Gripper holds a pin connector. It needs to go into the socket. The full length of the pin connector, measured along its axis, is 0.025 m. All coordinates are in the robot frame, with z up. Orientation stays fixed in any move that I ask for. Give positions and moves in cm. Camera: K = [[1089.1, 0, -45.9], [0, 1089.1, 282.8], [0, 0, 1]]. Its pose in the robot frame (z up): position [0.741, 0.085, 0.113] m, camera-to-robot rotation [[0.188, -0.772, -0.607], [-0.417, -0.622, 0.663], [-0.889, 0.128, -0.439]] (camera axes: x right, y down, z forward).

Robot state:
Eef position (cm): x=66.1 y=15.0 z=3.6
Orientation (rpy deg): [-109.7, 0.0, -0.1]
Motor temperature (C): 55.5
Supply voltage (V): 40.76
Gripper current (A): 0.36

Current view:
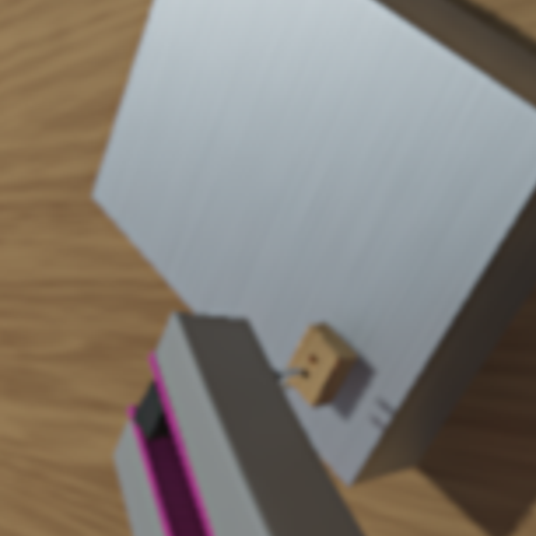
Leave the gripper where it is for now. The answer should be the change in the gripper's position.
x=0.0 y=0.0 z=0.0
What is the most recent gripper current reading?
0.36 A
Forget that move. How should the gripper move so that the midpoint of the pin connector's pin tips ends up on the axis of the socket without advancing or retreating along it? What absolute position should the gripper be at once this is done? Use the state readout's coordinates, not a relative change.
x=66.1 y=15.1 z=3.6
